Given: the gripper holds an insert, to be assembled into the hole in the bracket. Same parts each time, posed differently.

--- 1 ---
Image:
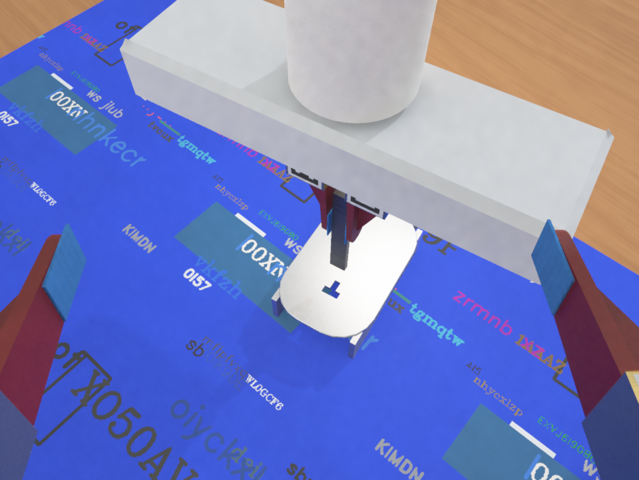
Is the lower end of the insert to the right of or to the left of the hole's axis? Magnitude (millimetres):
Right, 3 mm

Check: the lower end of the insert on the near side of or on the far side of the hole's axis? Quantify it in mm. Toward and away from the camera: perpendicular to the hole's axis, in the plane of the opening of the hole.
Far side, 6 mm

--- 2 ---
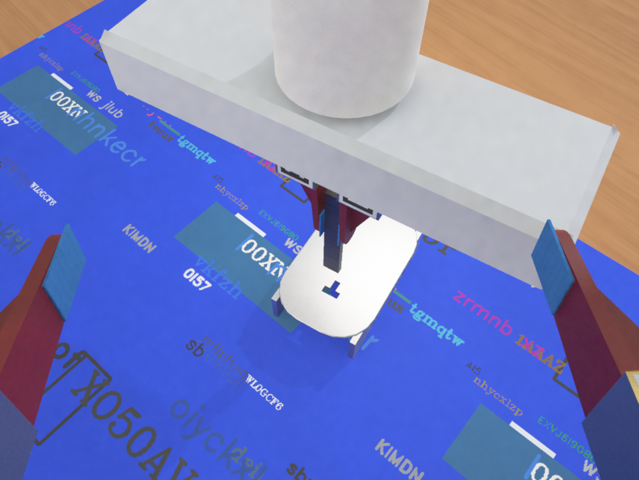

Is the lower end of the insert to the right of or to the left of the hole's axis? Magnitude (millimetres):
0 mm

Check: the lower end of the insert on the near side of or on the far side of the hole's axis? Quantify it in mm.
0 mm

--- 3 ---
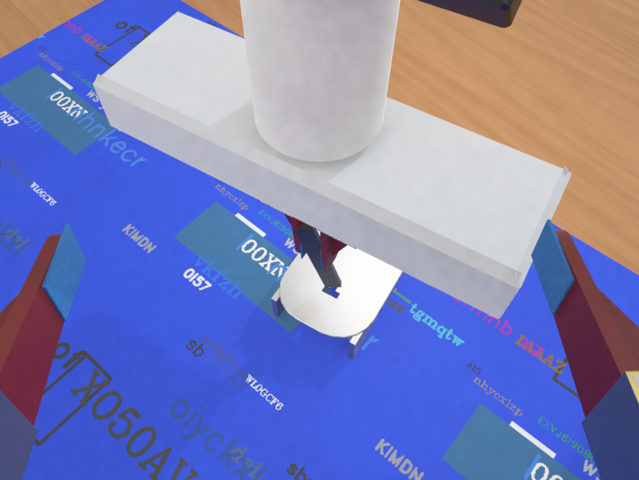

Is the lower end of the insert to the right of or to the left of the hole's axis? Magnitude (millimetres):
0 mm

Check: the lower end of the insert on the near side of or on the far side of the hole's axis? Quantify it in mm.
0 mm

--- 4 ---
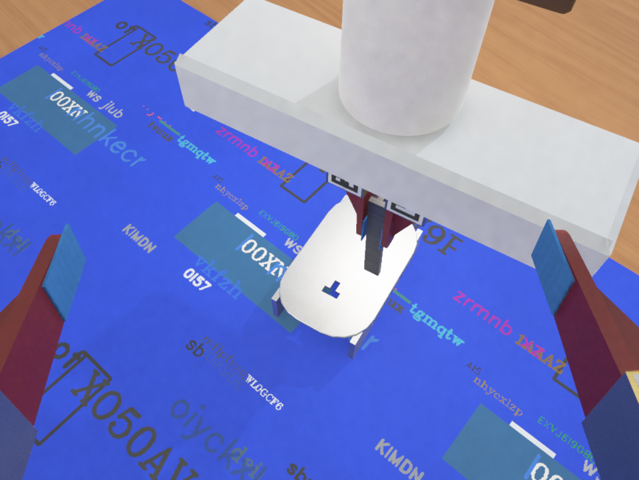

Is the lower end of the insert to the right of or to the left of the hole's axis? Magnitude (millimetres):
Right, 19 mm

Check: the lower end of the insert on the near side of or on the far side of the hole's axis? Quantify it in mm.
Far side, 10 mm

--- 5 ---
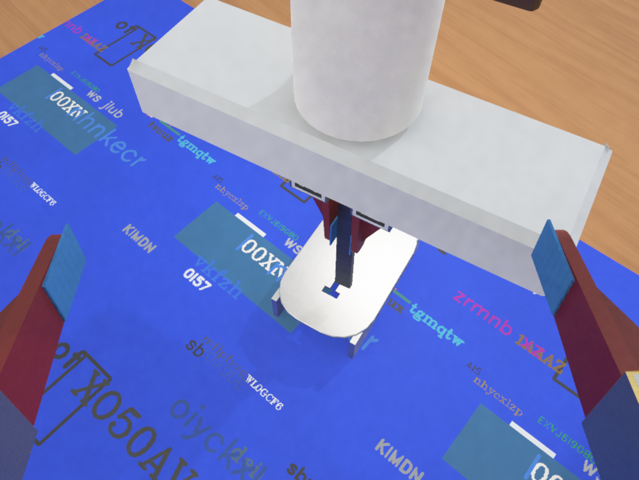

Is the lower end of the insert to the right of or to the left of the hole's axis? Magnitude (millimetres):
Right, 6 mm

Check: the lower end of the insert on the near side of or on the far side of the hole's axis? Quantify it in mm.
Near side, 1 mm

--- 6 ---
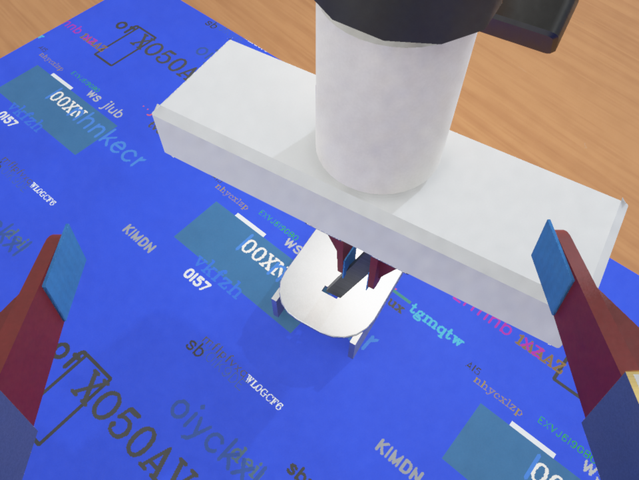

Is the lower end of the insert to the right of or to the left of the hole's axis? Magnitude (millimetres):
Right, 1 mm

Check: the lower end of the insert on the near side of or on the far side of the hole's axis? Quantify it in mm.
Near side, 1 mm

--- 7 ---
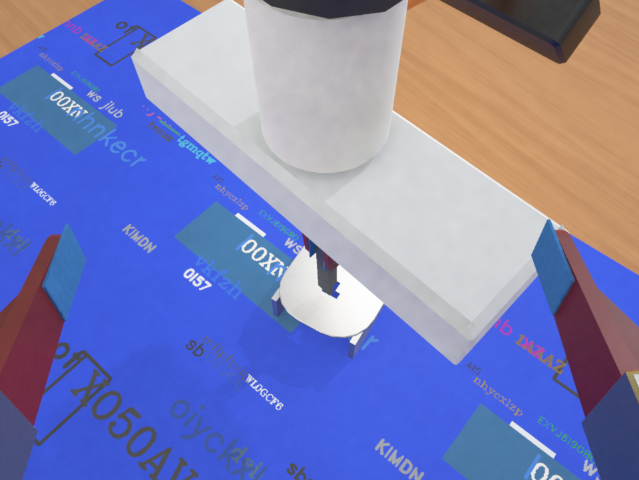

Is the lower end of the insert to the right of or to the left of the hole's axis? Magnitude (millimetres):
Left, 2 mm

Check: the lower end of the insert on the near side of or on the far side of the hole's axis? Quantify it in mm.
Near side, 2 mm

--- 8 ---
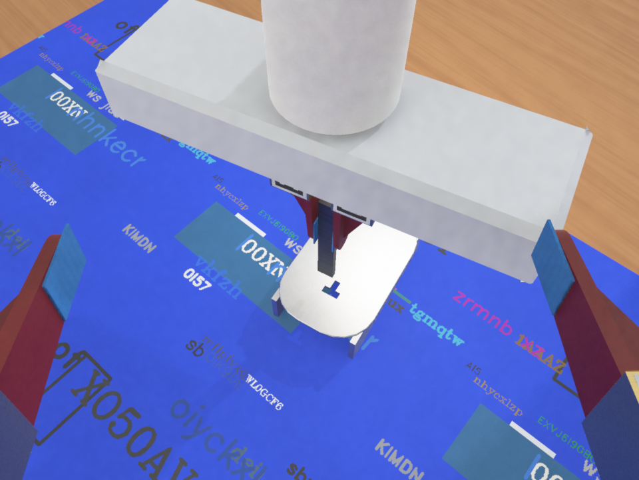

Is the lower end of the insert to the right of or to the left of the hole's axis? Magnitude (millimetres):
Left, 3 mm

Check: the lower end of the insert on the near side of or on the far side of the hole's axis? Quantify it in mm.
Far side, 3 mm
